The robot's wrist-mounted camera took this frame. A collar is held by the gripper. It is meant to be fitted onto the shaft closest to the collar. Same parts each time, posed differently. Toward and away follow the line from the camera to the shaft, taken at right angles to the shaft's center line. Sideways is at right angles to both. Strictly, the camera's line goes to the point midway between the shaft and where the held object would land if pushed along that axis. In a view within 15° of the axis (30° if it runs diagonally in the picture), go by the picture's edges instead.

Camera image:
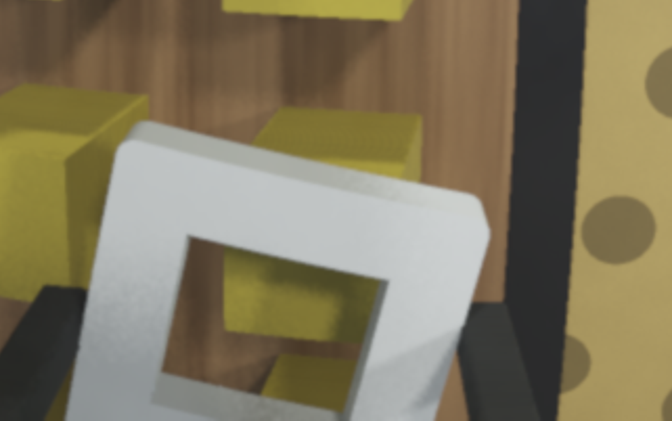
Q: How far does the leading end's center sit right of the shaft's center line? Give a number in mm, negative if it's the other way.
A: -1.2

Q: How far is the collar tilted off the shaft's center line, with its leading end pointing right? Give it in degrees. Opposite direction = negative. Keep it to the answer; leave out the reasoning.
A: -8

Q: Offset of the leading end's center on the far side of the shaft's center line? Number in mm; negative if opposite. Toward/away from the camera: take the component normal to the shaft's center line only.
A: 2.4
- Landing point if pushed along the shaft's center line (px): (293, 273)

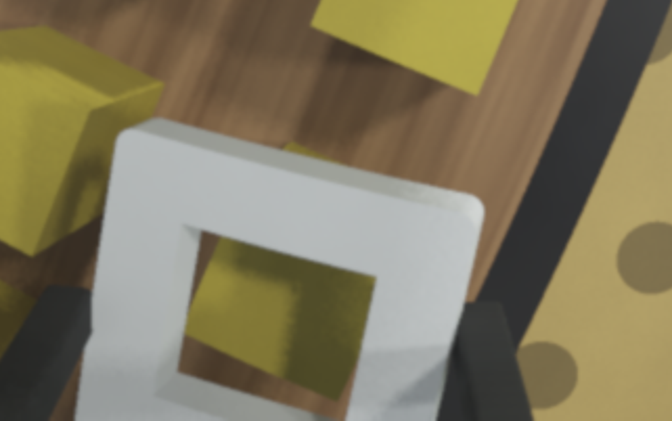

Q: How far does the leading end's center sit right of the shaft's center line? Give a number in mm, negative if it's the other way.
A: 0.3

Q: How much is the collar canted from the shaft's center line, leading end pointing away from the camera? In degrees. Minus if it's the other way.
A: -6

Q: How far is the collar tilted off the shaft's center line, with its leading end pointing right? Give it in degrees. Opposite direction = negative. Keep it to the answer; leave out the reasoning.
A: 4

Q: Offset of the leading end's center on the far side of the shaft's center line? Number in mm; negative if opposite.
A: 0.1
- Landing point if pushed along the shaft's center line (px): (292, 297)

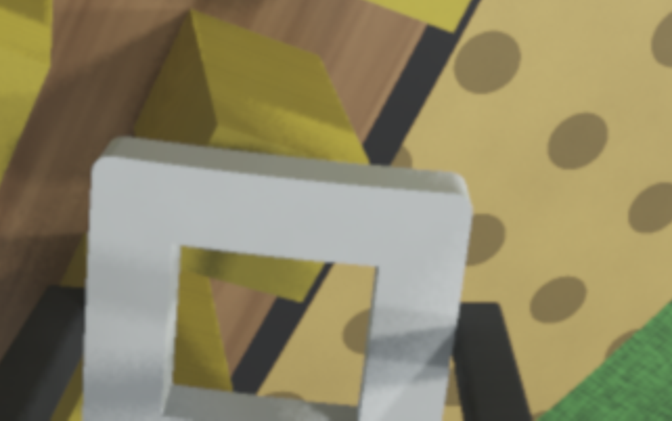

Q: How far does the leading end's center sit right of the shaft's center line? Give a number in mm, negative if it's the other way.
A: -2.3

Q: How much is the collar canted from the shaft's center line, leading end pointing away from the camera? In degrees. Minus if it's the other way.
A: 16

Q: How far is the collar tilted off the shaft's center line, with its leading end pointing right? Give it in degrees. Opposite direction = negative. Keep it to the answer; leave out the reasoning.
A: 10

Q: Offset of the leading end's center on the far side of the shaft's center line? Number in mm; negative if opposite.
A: 3.2
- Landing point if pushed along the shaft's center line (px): (251, 239)

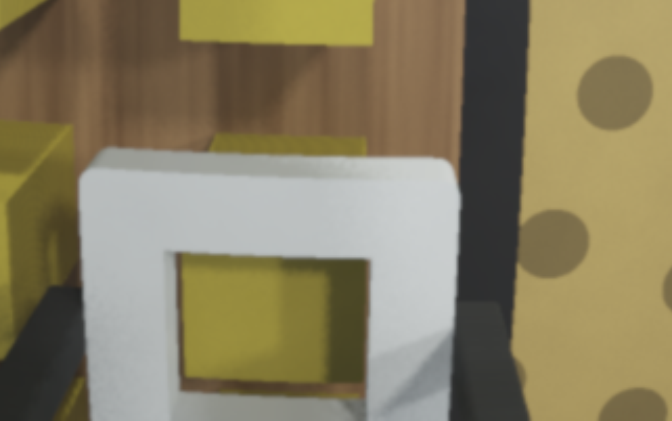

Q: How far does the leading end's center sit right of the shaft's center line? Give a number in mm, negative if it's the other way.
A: 0.0

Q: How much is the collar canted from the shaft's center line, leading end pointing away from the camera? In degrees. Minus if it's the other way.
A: 0

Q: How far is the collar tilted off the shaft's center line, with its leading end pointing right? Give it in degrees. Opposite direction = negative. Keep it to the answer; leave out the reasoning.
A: 0

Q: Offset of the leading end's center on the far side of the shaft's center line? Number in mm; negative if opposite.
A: 0.0
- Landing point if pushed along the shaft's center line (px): (273, 303)

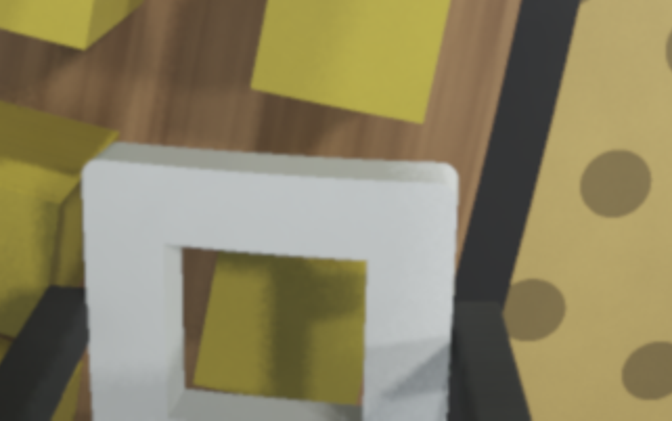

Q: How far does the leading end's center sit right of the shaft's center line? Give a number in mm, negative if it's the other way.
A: -2.2

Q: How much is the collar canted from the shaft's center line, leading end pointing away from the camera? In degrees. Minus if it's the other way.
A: 0

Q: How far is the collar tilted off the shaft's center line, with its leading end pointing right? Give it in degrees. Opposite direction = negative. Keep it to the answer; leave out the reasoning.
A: 5

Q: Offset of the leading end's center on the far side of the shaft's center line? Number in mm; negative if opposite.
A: -11.2
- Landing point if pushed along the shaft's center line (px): (286, 267)

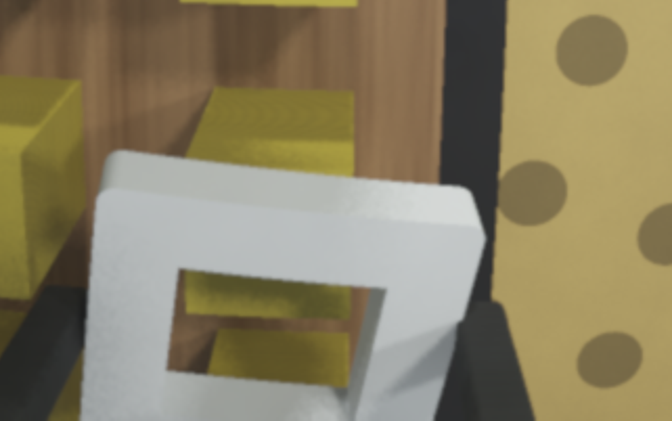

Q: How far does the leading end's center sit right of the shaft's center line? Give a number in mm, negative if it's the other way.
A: 1.8

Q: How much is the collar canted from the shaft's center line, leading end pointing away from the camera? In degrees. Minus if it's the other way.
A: -10

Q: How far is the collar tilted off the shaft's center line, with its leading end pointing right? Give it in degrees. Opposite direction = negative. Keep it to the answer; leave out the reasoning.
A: -7

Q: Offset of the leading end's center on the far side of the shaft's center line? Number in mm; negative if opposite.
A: 1.1
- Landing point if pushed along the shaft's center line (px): (277, 252)

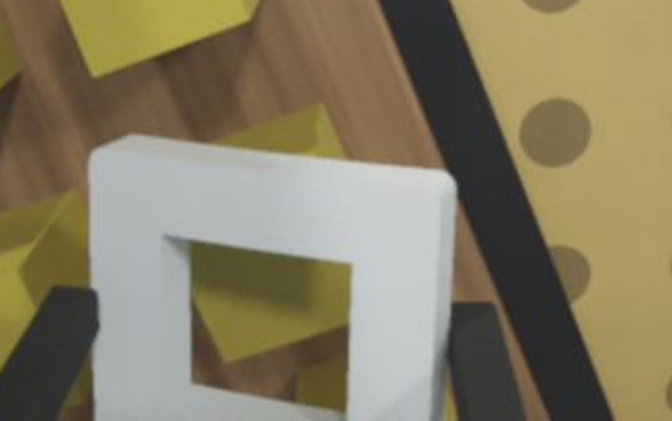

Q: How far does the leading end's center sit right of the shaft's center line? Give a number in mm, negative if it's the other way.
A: 2.4

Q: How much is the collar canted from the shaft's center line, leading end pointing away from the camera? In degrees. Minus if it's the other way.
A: 1

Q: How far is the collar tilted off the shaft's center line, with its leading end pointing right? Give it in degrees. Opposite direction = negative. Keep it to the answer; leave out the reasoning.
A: 18

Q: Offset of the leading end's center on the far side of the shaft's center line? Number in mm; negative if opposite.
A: -2.3
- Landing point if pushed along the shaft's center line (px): (286, 260)

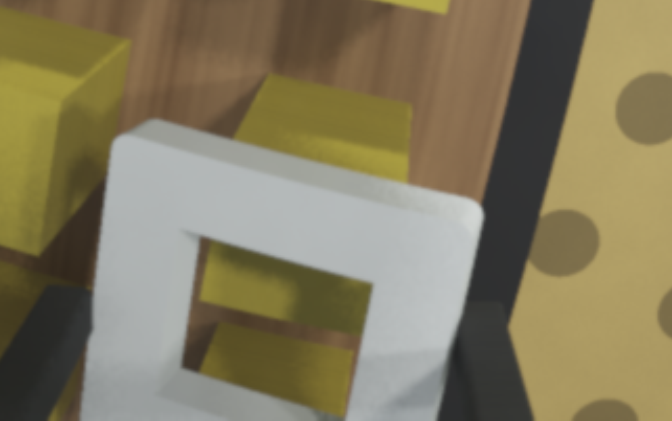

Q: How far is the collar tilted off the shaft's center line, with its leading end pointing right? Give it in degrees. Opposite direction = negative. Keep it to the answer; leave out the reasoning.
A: 11

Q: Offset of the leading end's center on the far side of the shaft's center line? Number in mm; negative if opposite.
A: 6.4
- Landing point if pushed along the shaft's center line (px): (290, 283)
